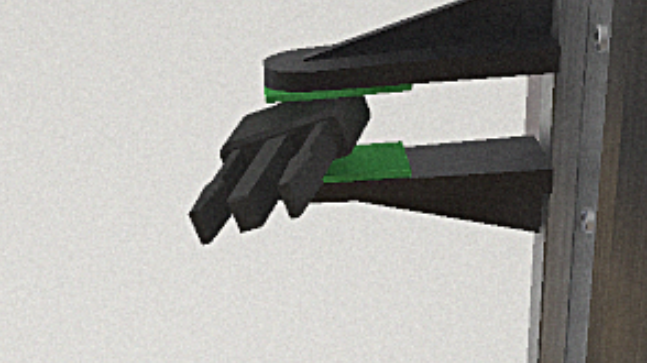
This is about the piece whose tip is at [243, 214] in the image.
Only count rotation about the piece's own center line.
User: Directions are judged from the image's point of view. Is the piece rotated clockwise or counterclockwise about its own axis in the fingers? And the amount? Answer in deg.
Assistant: counterclockwise, 18°
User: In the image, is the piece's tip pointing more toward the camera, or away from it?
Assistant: toward
